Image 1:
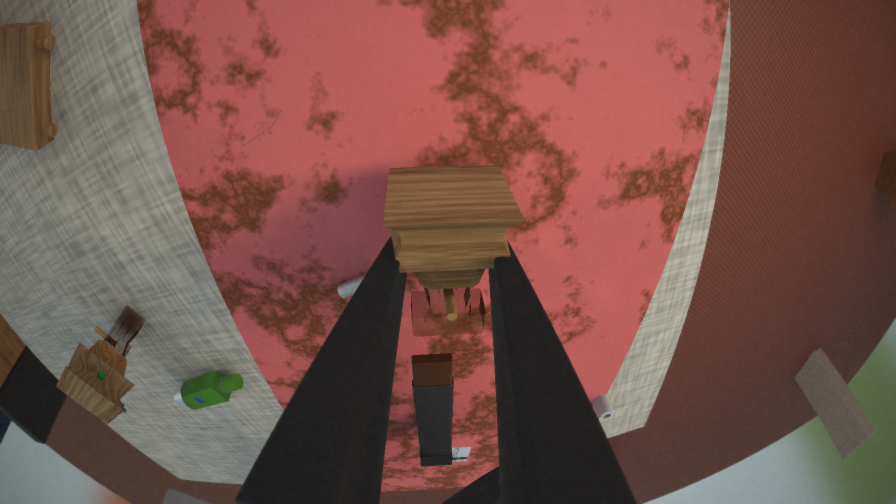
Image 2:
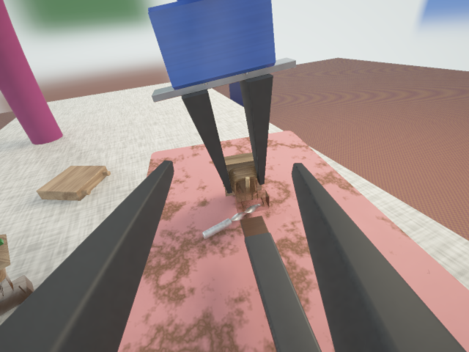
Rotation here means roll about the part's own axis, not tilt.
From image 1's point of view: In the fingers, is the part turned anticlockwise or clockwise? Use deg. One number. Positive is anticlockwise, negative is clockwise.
6.4

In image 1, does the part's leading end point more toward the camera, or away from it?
Away

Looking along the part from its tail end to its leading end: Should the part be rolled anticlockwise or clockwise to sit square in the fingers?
Clockwise

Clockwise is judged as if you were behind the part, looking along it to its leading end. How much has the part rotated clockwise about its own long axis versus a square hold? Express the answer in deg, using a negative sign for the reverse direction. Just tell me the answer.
-6.4

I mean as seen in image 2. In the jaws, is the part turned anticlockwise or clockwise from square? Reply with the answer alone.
Clockwise
